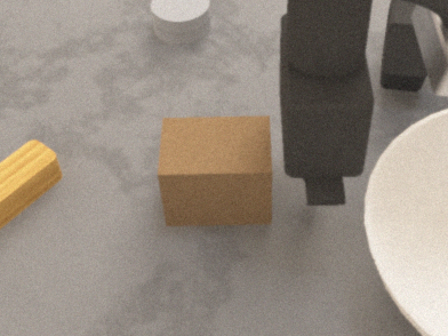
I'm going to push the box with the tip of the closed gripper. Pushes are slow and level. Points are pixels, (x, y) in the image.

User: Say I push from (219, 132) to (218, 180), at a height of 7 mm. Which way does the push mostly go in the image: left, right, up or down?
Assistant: down

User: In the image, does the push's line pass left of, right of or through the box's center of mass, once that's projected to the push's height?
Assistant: Through it

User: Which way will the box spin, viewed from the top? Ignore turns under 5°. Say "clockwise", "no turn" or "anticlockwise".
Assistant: no turn
